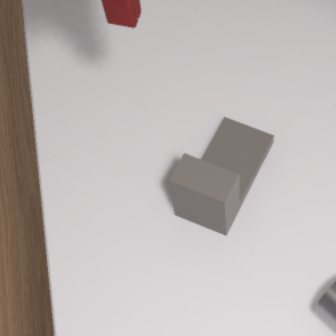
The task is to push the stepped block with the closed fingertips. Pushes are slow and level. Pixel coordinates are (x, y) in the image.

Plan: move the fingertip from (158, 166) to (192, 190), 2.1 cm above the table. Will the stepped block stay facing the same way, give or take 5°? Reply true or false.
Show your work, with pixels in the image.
In the image, it goes mostly right.
The center of mass is at (214, 183).
The push's line passes below the center of mass.
Pushing right, below the center of mass, turns it counterclockwise.
Answer: false
